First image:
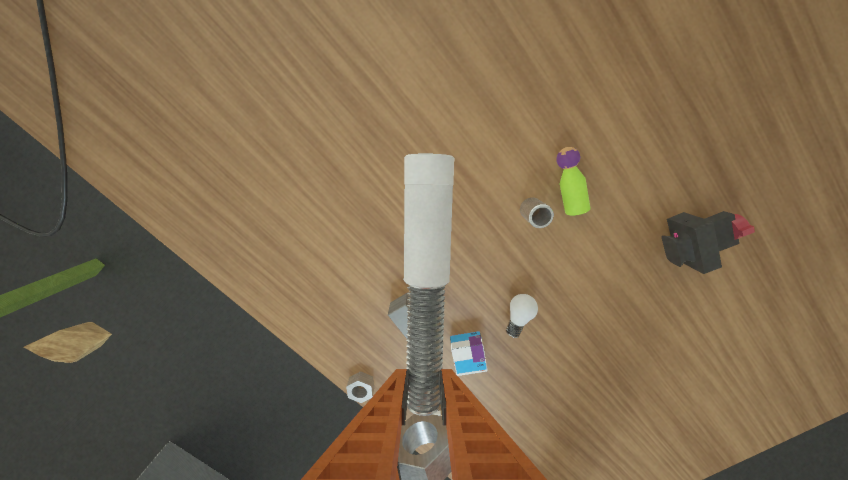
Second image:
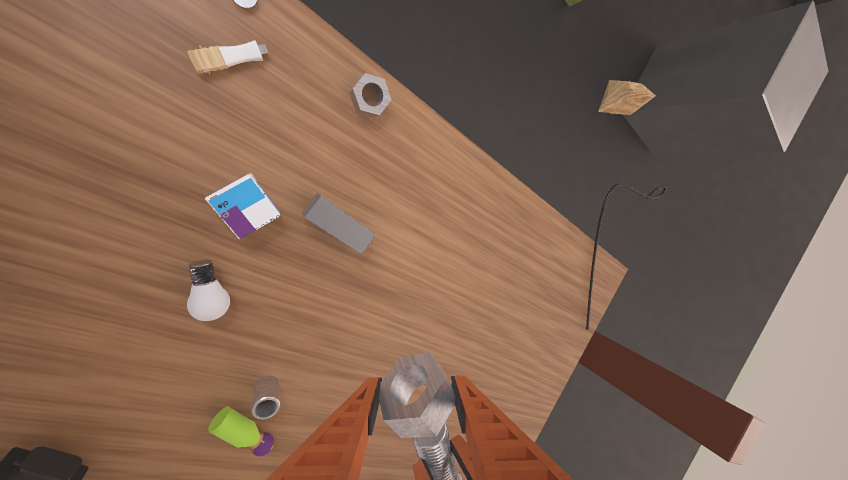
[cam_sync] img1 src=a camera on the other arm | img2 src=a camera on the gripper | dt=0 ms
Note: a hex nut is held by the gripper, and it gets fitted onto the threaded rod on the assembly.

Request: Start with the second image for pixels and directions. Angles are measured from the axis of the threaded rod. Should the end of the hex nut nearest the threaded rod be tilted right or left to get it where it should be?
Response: left

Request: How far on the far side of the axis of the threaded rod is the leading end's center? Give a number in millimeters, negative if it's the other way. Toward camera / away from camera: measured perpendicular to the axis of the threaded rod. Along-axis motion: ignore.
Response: +1

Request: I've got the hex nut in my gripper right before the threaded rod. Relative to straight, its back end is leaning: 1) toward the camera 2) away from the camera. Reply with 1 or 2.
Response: 2

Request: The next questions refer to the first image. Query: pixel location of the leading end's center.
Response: (419, 437)

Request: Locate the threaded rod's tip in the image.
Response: (423, 404)

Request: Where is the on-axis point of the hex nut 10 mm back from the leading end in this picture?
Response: (424, 453)

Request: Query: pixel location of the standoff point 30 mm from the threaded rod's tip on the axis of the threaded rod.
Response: (422, 463)

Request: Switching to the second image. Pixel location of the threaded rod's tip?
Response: (428, 428)

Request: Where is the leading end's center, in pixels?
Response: (424, 403)

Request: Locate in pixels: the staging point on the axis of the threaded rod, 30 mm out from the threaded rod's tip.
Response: (415, 385)

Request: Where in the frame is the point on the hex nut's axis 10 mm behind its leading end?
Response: (413, 389)

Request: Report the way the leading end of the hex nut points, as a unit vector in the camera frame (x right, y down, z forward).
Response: [0.44, 0.77, 0.46]

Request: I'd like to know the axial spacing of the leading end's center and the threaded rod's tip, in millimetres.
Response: 17

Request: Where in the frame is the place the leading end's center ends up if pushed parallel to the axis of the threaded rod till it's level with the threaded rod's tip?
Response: (430, 425)

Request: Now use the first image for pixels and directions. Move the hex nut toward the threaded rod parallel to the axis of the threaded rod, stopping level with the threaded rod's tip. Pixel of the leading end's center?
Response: (420, 403)
